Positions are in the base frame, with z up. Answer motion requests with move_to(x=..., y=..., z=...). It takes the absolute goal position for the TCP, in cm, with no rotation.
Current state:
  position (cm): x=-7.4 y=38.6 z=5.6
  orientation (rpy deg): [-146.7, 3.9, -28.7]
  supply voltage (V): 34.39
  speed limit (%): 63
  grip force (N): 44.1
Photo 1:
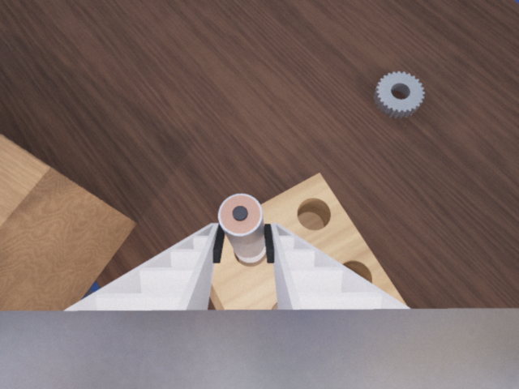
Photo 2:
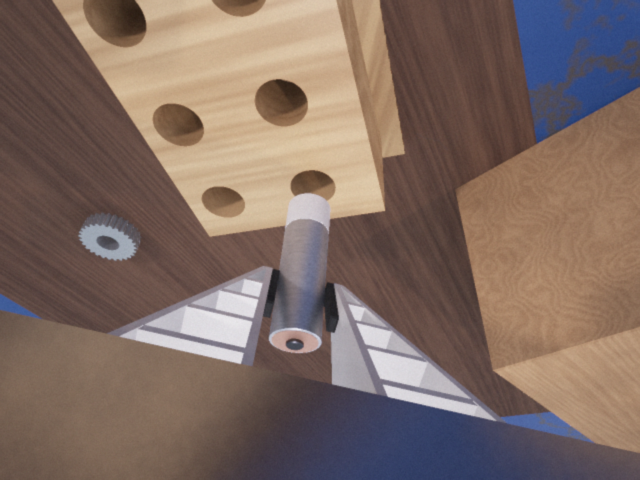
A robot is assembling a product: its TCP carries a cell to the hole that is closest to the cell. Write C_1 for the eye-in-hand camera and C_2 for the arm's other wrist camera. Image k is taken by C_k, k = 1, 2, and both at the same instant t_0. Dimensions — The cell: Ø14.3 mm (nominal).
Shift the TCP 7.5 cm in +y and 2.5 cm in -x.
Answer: move_to(x=-9.9, y=46.1, z=5.6)
